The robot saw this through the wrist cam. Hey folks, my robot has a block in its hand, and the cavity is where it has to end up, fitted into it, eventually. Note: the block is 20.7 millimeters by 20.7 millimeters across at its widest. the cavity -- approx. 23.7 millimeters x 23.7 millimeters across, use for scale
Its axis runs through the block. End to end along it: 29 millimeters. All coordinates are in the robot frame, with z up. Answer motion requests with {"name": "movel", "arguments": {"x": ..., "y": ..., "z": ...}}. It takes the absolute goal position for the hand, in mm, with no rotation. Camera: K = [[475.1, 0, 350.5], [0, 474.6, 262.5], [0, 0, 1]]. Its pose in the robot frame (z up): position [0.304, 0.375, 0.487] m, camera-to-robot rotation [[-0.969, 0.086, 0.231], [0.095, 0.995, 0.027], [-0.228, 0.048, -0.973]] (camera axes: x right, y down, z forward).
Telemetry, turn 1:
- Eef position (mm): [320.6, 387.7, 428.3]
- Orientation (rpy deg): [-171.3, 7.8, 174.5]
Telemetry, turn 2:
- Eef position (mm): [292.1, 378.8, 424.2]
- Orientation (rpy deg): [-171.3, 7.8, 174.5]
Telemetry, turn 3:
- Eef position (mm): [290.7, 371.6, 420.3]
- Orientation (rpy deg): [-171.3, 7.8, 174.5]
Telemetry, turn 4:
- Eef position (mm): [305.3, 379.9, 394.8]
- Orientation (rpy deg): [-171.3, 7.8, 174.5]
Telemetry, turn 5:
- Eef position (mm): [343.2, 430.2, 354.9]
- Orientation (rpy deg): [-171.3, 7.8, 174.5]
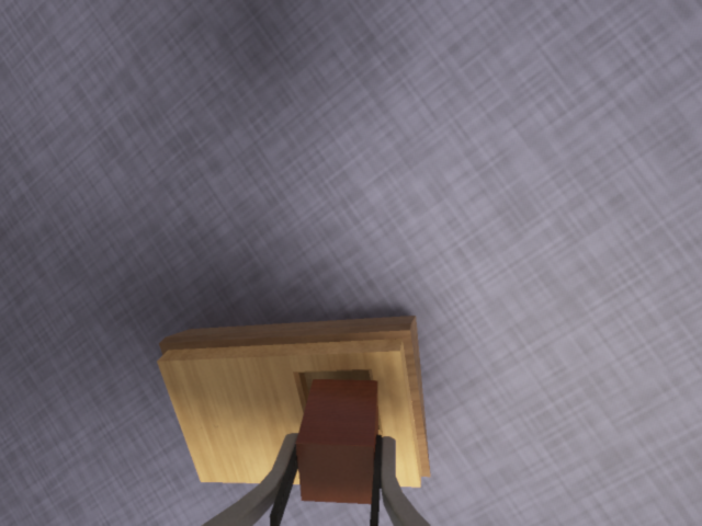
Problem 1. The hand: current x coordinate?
343.2 mm

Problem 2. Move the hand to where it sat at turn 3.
{"name": "movel", "arguments": {"x": 290.7, "y": 371.6, "z": 420.3}}

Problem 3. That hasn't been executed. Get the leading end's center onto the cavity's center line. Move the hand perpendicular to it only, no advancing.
{"name": "movel", "arguments": {"x": 346.1, "y": 430.2, "z": 354.9}}

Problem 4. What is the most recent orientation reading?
[-171.3, 7.8, 174.5]

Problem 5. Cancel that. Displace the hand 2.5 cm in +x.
{"name": "movel", "arguments": {"x": 368.2, "y": 430.2, "z": 354.9}}
